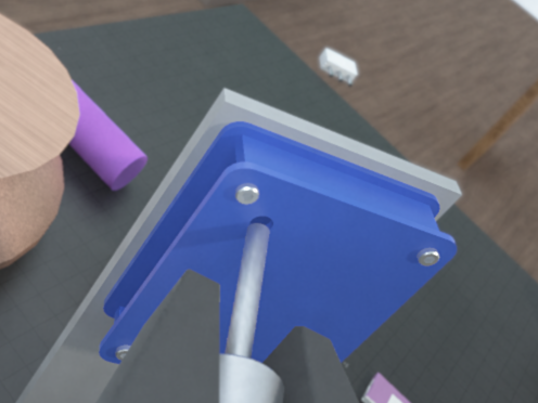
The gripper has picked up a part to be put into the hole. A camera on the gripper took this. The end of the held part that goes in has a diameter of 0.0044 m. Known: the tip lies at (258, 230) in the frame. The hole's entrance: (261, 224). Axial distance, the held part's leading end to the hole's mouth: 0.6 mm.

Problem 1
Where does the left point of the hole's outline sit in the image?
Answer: (249, 225)

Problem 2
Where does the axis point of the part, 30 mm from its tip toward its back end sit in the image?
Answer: (234, 376)

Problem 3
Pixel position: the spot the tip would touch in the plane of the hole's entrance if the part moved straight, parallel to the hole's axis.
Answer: (258, 228)

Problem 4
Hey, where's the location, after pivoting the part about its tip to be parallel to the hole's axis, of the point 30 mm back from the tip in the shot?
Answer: (275, 374)

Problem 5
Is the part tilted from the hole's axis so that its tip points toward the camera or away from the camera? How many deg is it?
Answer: Toward, 1°

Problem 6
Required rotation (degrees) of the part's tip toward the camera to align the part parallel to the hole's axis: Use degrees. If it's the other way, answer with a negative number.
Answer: -1

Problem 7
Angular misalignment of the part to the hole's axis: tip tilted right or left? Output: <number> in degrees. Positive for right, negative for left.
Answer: +13

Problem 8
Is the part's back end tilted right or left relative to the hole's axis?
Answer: Left

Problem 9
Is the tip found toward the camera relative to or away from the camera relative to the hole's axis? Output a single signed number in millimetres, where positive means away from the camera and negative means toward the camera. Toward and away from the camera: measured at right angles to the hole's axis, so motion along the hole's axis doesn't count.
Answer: +1.0

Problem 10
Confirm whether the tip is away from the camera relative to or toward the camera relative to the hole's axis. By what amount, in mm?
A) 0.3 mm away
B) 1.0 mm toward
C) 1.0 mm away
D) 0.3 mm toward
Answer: C

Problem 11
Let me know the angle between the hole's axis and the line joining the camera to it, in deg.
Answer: 48°
